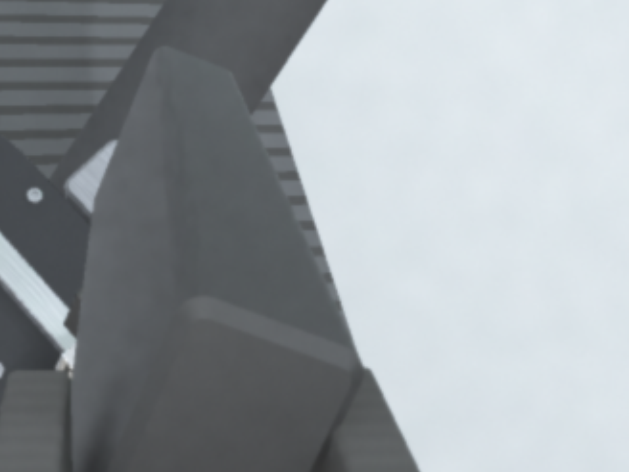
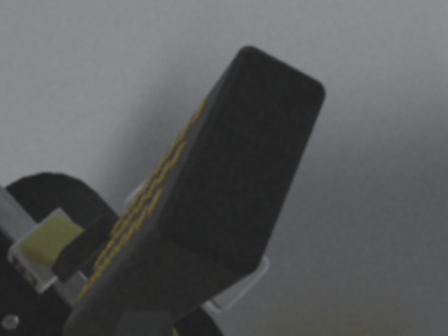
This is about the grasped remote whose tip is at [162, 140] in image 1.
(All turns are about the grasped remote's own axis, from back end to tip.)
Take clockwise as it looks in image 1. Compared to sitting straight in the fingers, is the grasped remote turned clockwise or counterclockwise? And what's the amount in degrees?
21.9° clockwise
